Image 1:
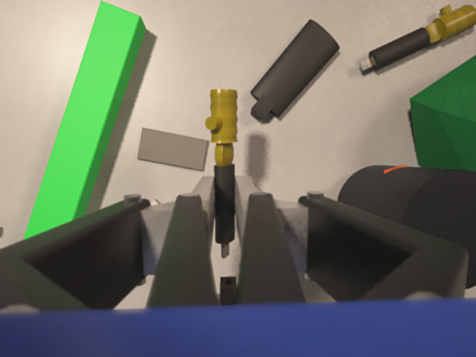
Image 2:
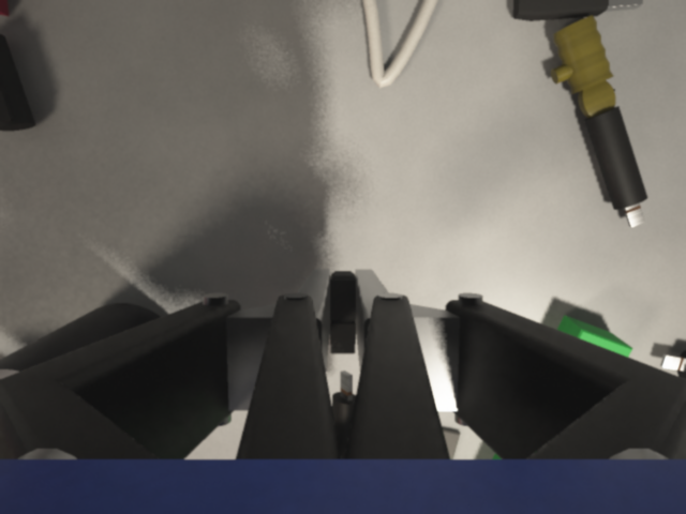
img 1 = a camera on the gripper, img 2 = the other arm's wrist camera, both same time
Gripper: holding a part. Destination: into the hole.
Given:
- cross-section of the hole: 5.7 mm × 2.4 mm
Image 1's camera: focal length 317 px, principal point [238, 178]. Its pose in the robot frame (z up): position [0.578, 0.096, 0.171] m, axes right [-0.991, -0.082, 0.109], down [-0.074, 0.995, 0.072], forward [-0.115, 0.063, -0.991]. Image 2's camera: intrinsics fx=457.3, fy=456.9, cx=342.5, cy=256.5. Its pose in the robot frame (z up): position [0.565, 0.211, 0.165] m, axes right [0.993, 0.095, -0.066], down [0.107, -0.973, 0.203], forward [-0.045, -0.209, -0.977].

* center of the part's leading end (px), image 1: [225, 256]
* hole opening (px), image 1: [228, 281]
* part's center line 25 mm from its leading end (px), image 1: [224, 204]
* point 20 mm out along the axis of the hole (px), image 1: [227, 239]
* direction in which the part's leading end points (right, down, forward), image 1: [0.00, 0.98, 0.20]
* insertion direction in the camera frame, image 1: [0.01, 0.99, 0.15]
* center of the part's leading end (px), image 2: [346, 372]
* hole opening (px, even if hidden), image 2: [342, 348]
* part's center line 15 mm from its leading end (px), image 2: [346, 417]
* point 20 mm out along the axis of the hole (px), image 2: [342, 408]
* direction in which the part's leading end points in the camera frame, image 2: [0.01, -1.00, -0.08]
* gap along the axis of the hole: 10.1 mm
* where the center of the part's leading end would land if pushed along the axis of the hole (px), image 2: [346, 343]
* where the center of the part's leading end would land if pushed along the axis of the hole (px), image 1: [225, 276]

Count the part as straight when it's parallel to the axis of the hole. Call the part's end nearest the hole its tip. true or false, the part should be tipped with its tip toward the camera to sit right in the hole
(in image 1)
true

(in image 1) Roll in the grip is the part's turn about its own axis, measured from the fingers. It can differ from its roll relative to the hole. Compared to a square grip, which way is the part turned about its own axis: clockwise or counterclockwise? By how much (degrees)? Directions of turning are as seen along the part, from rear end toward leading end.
Can't tell exactly from this view: probably between 50.0° clockwise and 7.0° clockwise. I'd look again from closer, or from another side.

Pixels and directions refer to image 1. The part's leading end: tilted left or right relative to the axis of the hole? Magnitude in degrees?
0.4° left

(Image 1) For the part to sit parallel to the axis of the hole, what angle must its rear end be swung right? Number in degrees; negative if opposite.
-0.4

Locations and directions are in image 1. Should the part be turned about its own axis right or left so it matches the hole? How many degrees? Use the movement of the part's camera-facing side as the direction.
Can't tell exactly from this view: somewhere between 4.0° left and 40.0° right. A closer look or another angle would help.

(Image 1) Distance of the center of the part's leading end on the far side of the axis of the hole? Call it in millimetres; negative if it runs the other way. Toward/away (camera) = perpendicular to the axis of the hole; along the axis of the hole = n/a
5.0

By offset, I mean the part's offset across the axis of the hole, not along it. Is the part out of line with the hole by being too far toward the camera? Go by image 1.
No

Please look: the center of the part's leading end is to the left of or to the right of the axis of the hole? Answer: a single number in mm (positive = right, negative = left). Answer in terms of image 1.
-1.1
